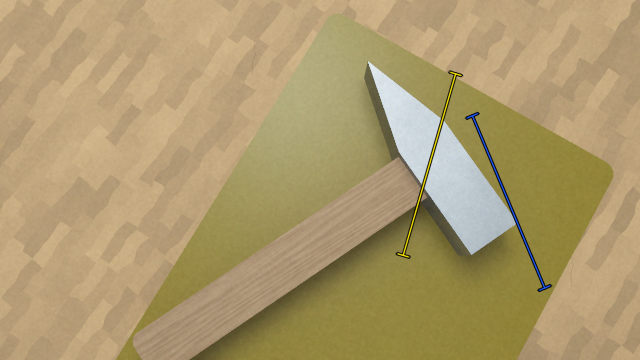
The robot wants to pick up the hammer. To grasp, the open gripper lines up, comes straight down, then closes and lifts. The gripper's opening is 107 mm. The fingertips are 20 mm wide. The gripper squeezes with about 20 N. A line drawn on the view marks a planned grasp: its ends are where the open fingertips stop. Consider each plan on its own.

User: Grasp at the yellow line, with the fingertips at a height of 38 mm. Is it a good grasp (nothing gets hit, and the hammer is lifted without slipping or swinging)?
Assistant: No.

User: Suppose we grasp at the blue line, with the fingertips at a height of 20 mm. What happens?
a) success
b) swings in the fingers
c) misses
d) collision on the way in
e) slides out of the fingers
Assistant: e
